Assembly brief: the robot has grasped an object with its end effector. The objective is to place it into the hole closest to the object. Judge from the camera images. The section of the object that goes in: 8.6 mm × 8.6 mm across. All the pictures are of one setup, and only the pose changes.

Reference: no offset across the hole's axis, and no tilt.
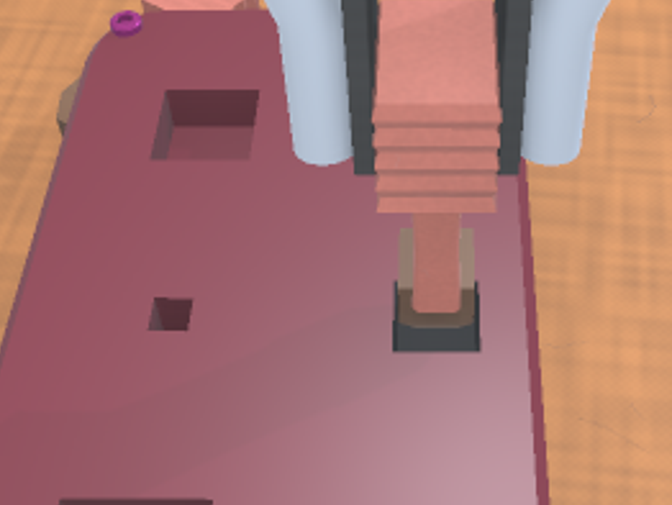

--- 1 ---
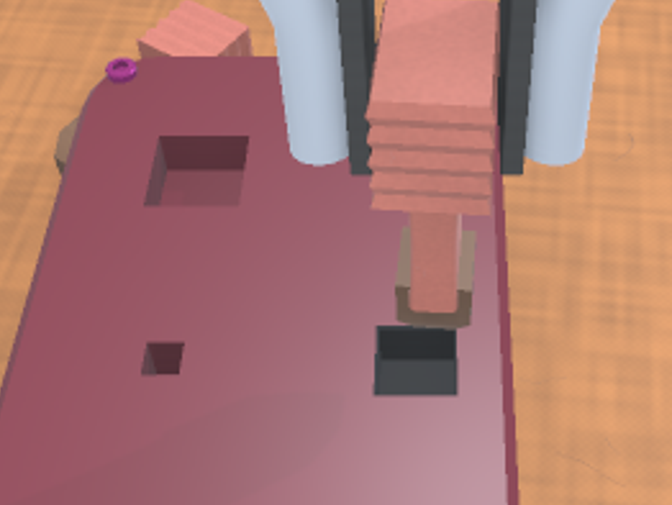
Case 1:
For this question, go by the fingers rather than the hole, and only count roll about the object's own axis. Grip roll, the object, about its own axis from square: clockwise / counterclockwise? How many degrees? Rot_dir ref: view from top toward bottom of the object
clockwise, 4°

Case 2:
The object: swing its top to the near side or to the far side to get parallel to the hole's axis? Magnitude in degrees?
0°

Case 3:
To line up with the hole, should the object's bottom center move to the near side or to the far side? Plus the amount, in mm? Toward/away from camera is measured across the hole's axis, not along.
near side, 0.1 mm

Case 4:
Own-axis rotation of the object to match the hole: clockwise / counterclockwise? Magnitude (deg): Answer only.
counterclockwise, 4°

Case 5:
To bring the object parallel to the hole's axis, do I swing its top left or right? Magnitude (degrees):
0°

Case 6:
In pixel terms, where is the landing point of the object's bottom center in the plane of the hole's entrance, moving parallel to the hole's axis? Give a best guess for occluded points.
[436, 359]

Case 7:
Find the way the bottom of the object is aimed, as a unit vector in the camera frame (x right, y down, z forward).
[0.02, 0.68, 0.73]

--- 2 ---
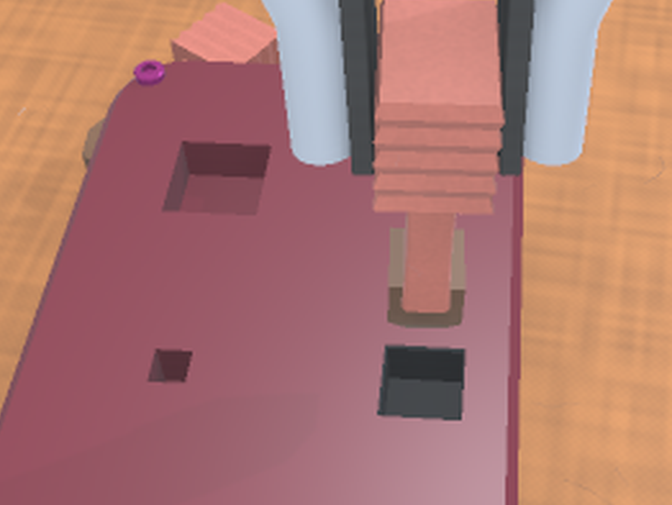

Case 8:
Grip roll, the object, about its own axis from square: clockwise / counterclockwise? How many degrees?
0°

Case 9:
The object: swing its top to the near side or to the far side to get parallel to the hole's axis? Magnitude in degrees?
0°

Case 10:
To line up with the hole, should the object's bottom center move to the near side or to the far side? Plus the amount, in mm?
near side, 2.8 mm

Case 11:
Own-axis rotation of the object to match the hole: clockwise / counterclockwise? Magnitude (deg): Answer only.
clockwise, 4°

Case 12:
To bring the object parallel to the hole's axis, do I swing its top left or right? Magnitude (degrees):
left, 2°

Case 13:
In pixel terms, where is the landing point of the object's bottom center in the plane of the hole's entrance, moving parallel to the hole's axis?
[424, 362]

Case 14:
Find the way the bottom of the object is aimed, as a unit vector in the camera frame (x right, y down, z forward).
[-0.02, 0.68, 0.73]

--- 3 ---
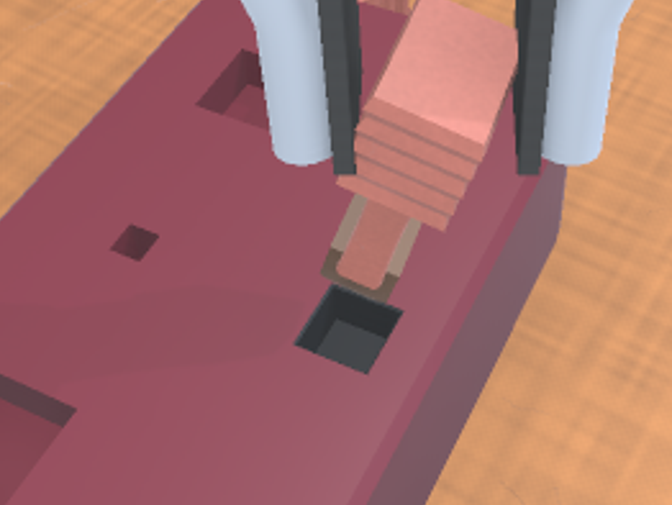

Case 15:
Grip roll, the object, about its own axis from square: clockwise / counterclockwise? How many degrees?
clockwise, 19°

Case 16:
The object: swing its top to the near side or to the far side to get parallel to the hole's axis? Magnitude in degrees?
far side, 10°

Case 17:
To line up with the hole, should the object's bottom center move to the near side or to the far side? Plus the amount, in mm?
near side, 2.5 mm

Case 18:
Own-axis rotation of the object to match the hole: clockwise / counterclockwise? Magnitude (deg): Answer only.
clockwise, 7°

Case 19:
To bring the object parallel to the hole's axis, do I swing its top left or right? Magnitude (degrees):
left, 14°

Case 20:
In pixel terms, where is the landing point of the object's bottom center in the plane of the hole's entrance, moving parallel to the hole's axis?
[361, 309]

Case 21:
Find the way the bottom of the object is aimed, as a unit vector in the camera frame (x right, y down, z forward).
[-0.24, 0.55, 0.80]

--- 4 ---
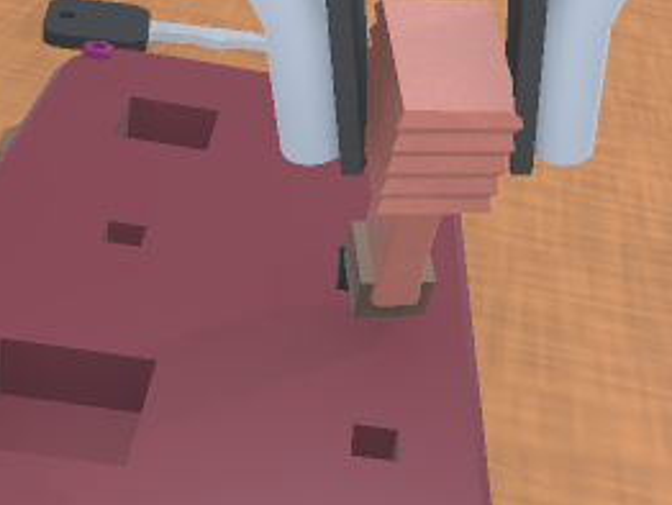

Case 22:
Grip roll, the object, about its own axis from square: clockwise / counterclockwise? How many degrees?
counterclockwise, 10°

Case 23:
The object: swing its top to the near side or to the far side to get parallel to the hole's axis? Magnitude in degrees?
far side, 22°

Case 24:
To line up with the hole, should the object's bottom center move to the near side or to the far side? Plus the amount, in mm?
far side, 8.7 mm

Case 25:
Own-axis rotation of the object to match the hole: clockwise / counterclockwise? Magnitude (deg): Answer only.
clockwise, 12°

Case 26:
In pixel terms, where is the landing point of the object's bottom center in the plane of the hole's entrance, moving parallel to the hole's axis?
[376, 311]

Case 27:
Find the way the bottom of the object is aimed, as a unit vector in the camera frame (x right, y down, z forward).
[-0.17, 0.64, 0.74]

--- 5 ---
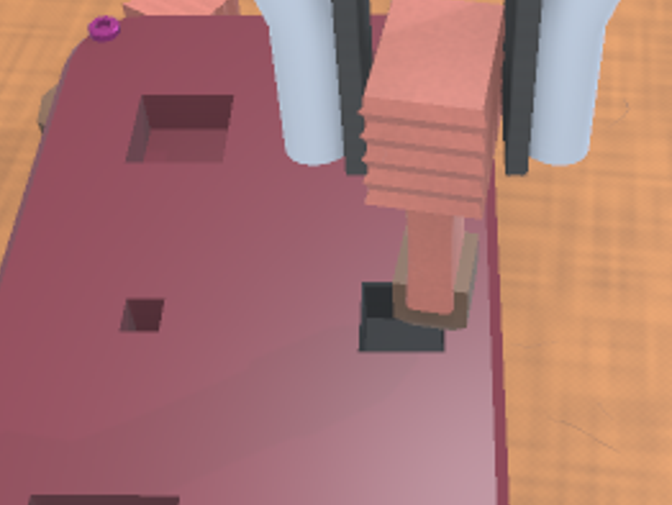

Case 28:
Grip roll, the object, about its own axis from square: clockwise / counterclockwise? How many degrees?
clockwise, 9°

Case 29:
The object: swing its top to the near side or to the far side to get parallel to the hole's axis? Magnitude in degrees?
0°

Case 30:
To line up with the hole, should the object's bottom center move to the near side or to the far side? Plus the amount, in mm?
far side, 1.7 mm

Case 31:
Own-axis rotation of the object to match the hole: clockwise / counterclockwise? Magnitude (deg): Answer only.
counterclockwise, 9°

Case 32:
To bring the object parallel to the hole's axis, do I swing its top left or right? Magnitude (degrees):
0°

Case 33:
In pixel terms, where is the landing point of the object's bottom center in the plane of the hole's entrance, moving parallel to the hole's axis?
[436, 327]

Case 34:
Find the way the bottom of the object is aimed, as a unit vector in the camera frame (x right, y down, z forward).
[0.02, 0.68, 0.73]
